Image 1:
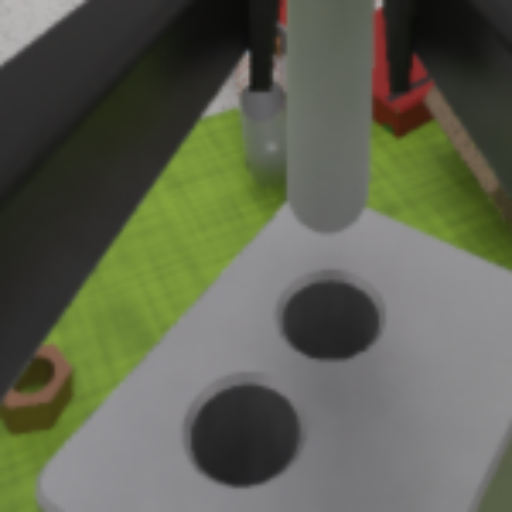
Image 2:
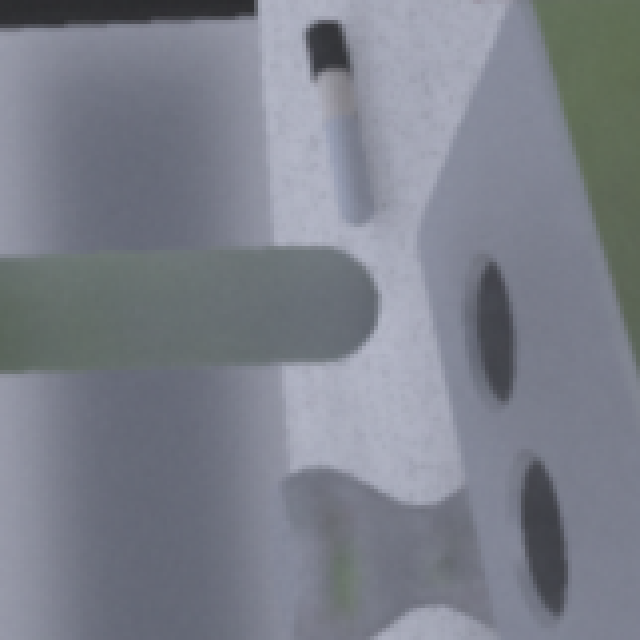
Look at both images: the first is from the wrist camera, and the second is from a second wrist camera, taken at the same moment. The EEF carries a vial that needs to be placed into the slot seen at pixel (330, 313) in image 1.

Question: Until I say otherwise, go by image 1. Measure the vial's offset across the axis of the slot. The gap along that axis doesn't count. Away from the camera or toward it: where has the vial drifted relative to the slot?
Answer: Away from it
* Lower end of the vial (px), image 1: [327, 221]
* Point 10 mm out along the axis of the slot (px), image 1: [331, 227]
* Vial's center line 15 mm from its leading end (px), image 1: [329, 92]
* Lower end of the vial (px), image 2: [377, 302]
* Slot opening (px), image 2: [488, 332]
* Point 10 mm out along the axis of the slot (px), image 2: [339, 338]
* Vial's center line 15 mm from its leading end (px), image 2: [166, 309]
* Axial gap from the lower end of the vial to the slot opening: 6.2 mm
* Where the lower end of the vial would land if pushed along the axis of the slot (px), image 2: [465, 298]
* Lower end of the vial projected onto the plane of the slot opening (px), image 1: [326, 272]
